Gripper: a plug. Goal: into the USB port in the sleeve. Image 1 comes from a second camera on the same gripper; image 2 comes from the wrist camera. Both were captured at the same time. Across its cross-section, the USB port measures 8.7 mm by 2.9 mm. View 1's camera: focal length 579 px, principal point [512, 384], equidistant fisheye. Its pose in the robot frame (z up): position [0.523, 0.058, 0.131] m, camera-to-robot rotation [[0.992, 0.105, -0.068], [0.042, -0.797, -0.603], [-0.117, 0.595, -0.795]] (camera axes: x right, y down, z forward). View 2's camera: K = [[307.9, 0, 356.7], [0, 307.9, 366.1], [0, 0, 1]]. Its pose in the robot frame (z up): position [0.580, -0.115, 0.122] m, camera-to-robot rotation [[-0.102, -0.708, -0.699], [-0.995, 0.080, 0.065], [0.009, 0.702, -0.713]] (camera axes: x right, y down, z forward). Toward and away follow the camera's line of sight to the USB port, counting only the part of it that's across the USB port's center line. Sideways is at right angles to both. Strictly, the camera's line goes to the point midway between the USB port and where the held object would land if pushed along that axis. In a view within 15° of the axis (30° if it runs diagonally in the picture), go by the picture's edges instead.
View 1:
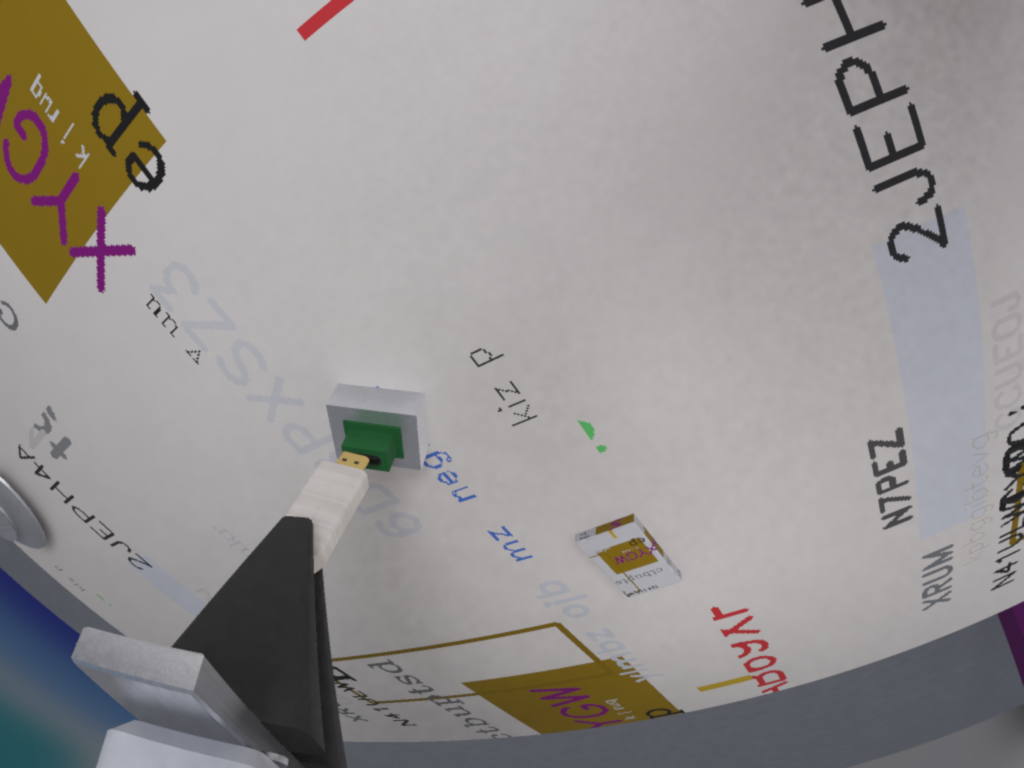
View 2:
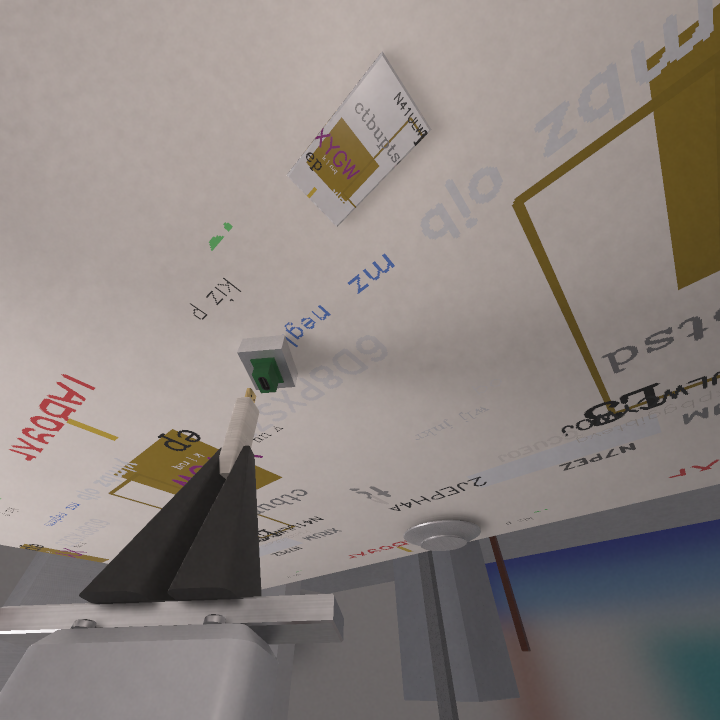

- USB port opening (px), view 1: [365, 459]
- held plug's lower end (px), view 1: [356, 456]
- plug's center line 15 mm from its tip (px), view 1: [332, 494]
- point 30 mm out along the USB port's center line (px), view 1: [331, 539]
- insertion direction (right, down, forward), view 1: [0.12, -0.60, 0.79]
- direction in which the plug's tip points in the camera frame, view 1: [0.23, -0.56, 0.80]
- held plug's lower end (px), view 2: [251, 392]
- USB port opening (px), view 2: [264, 383]
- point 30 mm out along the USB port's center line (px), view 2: [249, 436]
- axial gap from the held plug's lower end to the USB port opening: 4.7 mm
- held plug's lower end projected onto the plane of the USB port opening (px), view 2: [253, 385]
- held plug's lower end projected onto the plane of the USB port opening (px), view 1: [361, 445]
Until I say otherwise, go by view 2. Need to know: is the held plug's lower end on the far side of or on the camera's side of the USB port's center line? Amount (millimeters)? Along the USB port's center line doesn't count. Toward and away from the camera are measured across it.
3.0 mm to the far side
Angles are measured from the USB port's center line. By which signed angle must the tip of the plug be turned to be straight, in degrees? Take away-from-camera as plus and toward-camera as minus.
+6°
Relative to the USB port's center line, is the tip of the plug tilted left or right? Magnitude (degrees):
2 degrees left
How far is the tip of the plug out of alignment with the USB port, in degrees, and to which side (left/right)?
2 degrees, left
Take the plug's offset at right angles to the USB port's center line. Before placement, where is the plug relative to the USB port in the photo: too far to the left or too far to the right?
It's too far to the left.
